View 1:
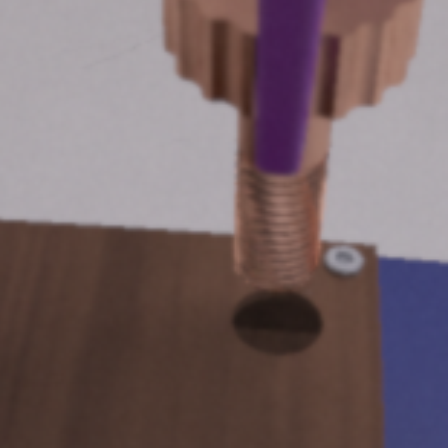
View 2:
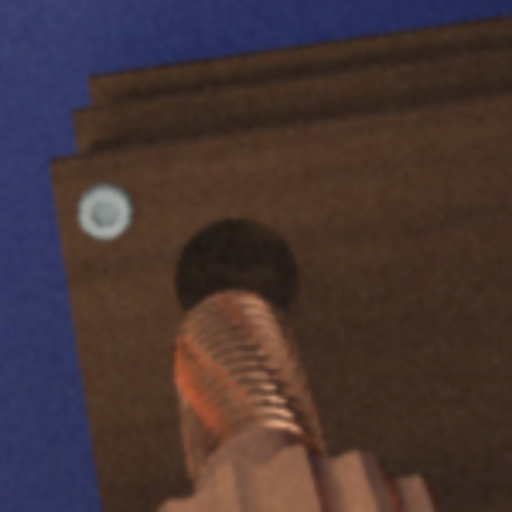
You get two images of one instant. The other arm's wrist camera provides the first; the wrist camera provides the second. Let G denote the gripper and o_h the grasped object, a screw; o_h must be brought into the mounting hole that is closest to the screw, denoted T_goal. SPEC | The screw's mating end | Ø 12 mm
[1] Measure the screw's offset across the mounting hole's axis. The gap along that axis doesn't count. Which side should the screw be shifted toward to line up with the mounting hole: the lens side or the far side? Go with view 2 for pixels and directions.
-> the lens side
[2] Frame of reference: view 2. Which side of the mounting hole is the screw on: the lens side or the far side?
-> the far side
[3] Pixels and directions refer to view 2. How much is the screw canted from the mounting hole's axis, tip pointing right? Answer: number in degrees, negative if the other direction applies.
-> -8
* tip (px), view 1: x=275, y=260
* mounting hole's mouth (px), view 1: x=277, y=320
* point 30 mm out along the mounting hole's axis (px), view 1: x=294, y=160
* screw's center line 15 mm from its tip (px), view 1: x=280, y=188
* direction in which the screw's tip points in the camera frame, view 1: [0.04, 0.53, 0.84]
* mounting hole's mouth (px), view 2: x=236, y=279
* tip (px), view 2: x=232, y=345
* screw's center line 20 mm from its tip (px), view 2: x=258, y=465
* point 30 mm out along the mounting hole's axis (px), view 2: x=225, y=440
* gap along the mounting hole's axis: 12 mm
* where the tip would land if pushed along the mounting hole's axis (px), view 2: x=236, y=290
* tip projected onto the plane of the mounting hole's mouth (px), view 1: x=269, y=319
